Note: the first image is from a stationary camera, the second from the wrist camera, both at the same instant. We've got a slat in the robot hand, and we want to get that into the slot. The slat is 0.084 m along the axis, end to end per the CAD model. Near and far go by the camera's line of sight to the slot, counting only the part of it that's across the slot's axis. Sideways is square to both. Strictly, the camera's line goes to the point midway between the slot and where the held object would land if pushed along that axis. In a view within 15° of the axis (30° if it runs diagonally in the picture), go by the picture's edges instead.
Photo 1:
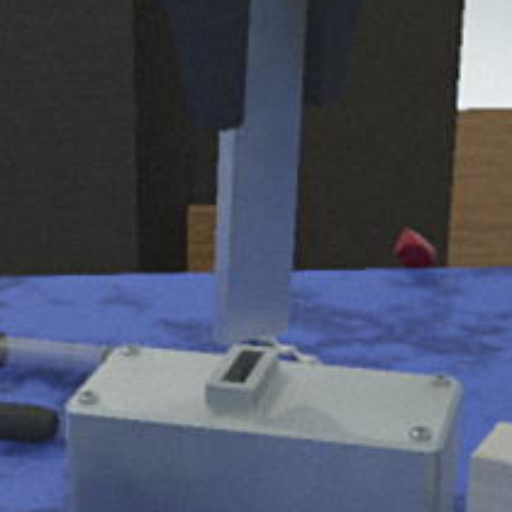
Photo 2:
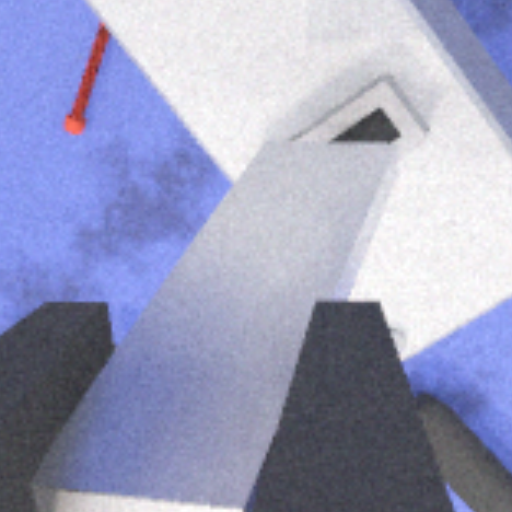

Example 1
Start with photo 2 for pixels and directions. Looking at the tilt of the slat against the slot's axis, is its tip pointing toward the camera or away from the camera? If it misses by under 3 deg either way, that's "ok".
Toward
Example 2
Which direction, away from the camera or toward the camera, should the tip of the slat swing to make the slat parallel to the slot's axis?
Away
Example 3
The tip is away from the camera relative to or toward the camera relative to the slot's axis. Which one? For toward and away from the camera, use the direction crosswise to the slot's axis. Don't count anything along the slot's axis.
Toward
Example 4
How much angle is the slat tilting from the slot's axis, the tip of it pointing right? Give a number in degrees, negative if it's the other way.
3
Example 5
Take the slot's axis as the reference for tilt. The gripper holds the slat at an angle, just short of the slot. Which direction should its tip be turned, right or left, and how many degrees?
Left, 3 degrees
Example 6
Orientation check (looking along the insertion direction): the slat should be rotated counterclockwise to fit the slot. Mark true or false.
True
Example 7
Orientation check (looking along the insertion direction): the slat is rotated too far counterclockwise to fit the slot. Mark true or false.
False
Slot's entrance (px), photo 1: (243, 366)
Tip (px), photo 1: (250, 336)
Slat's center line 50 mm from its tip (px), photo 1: (260, 131)
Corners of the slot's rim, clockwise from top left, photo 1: (242, 349), (265, 351), (244, 383), (219, 381)
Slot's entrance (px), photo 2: (337, 157)
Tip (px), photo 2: (332, 156)
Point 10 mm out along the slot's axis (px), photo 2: (328, 179)
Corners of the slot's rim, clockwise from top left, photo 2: (274, 179), (380, 106), (402, 136), (296, 207)
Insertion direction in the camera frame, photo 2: [0.04, -0.46, 0.89]
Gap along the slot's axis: 9 mm
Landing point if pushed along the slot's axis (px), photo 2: (340, 137)
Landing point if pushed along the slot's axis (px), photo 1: (250, 370)
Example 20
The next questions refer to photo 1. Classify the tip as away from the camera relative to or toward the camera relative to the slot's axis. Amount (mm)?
Toward, 3 mm
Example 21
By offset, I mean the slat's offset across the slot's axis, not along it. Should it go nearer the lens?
No
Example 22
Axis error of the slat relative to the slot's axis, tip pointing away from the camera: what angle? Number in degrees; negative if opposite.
-5
